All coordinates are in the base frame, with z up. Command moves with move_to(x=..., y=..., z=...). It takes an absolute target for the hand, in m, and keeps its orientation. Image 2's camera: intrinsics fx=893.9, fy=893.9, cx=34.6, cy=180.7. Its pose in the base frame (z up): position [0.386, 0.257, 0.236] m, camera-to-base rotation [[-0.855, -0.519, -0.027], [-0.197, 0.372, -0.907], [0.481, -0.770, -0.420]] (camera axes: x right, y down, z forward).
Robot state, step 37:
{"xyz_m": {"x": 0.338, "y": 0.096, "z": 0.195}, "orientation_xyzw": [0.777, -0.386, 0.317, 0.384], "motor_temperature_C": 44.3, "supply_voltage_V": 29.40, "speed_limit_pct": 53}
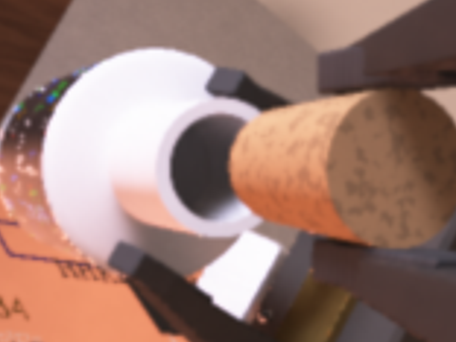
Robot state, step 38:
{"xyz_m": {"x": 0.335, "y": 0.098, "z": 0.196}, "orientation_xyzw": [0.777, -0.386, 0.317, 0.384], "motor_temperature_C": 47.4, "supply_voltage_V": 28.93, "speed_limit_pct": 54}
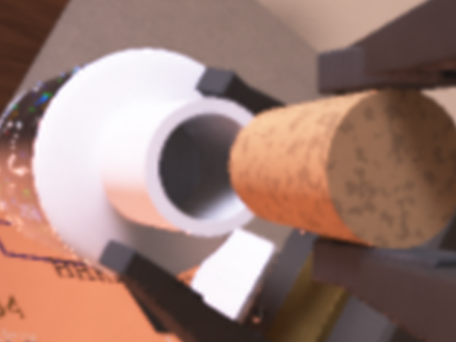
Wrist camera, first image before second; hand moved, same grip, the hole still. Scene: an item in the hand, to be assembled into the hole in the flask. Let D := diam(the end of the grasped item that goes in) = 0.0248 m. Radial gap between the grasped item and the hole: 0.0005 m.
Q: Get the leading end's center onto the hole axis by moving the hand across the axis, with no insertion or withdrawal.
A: move_to(x=0.337, y=0.099, z=0.195)

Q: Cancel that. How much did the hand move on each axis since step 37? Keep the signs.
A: {"x": -0.003, "y": 0.002, "z": 0.001}

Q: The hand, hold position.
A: move_to(x=0.335, y=0.098, z=0.196)
